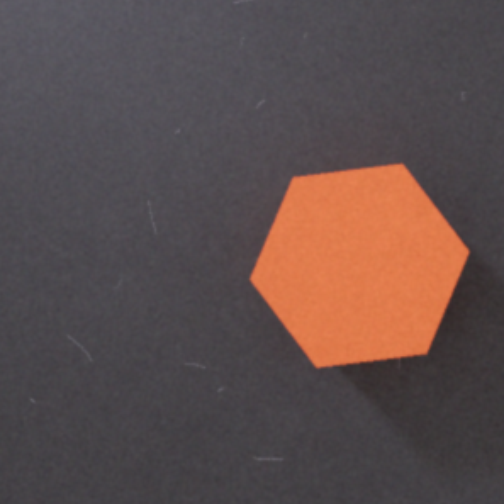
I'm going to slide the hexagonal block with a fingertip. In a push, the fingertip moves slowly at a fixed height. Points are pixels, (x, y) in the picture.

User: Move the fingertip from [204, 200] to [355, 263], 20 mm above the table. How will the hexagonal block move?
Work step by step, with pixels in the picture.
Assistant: In the picture, it goes mostly right.
The center of mass is at [362, 266].
The push's line passes through the center of mass.
Pushing right, through the center of mass, slides it with almost no turn.
Answer: It slides along with almost no turn.
